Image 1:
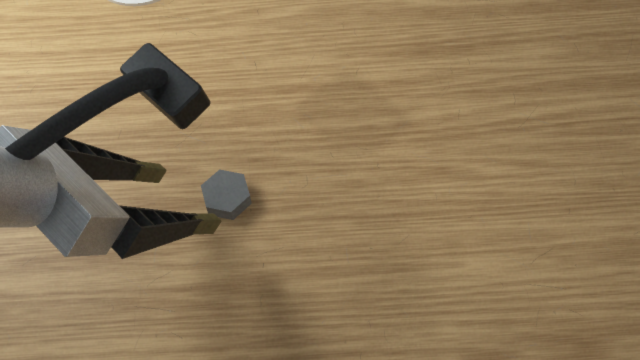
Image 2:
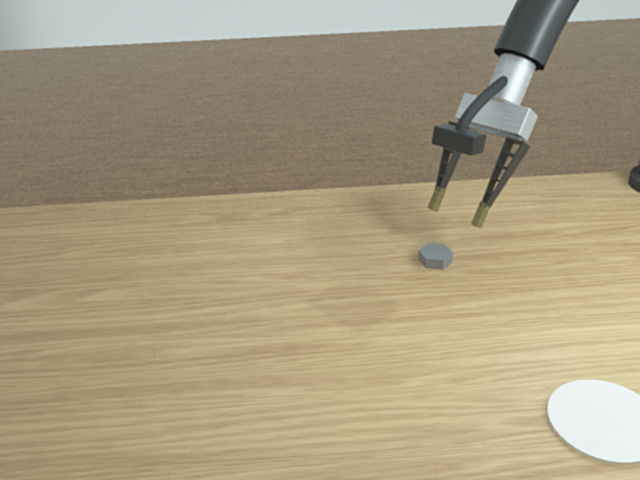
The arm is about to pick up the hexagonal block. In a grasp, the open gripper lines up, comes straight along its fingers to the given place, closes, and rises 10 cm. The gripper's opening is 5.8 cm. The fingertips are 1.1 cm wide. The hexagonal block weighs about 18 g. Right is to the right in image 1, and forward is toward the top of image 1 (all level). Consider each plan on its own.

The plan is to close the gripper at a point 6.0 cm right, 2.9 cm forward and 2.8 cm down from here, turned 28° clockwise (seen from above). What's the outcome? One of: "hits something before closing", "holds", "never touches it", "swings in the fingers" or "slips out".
never touches it

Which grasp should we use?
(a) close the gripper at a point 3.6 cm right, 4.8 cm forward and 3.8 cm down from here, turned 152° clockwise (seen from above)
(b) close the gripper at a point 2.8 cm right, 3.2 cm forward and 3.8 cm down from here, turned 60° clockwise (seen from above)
(b)

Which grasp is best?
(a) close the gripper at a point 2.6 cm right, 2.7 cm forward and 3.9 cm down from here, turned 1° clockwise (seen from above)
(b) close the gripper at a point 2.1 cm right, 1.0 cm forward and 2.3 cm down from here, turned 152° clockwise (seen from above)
(a)

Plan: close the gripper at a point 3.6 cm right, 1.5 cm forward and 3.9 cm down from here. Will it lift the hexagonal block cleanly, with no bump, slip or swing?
No.

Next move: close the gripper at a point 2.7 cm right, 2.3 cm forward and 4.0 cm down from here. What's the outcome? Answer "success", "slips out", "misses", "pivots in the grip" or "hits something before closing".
success

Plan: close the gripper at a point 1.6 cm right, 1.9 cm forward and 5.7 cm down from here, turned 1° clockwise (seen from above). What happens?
A finger hits the table on the way in.
